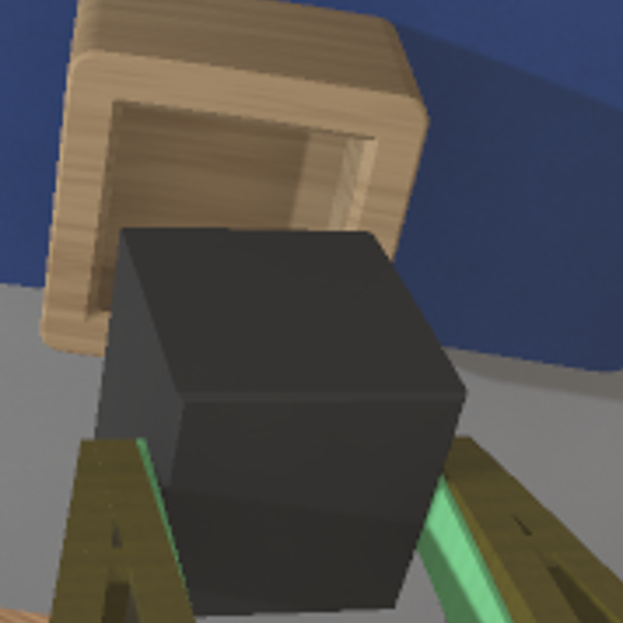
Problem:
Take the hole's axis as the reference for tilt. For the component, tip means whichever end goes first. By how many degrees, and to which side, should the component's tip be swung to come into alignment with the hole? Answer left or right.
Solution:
12 degrees, right
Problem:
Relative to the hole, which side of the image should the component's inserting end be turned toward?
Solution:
Right
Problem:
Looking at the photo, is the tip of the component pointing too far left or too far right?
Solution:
It's pointing too far left.
